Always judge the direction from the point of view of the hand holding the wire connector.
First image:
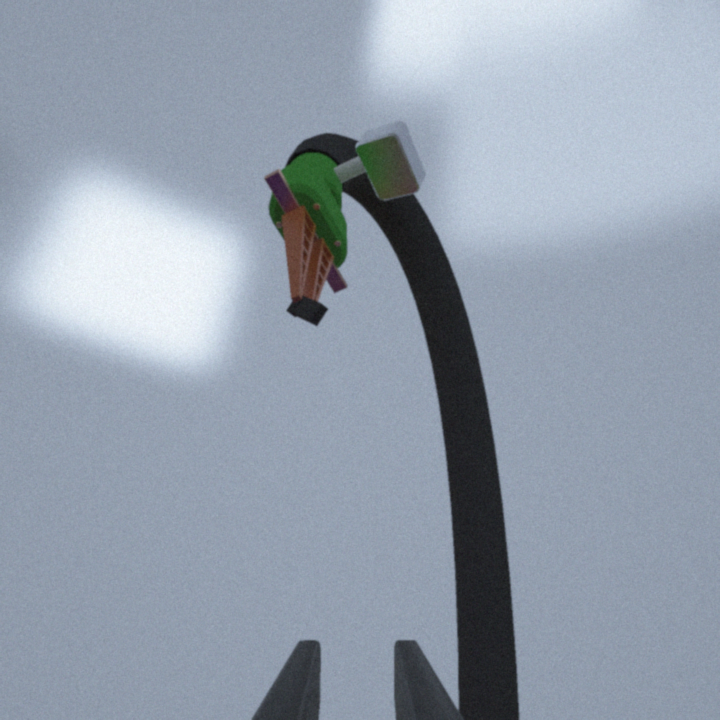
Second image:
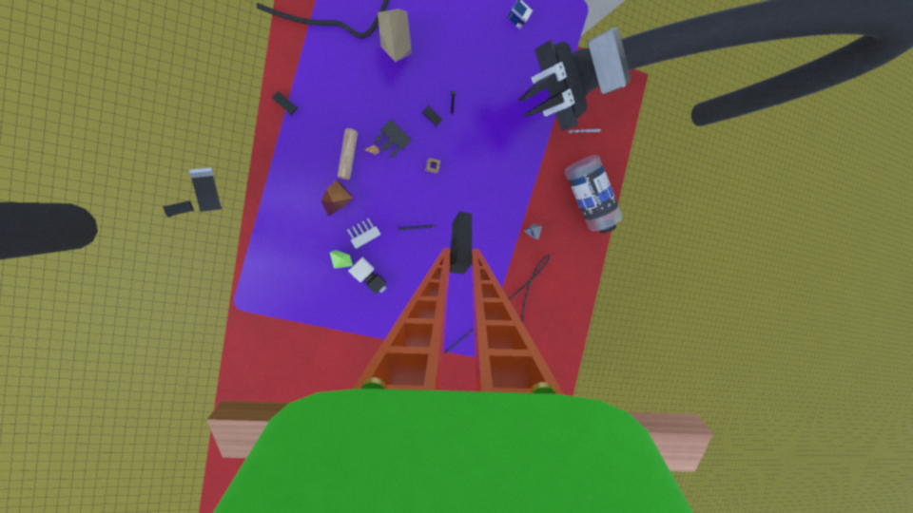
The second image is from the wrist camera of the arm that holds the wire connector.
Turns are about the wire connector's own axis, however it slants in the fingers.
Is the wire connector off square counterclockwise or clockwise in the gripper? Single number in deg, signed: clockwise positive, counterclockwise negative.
18
